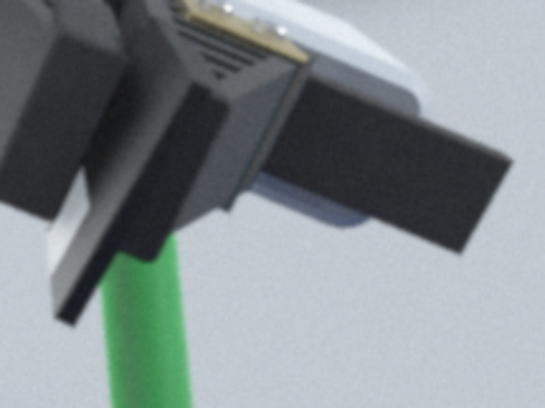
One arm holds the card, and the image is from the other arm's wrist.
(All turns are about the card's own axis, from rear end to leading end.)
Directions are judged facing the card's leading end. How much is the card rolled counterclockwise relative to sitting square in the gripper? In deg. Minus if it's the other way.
-4
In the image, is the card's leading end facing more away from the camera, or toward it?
Toward
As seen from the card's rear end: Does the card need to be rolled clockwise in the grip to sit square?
Yes
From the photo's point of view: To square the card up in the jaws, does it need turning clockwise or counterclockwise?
Counterclockwise
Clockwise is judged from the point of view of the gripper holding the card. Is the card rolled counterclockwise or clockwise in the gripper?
Counterclockwise
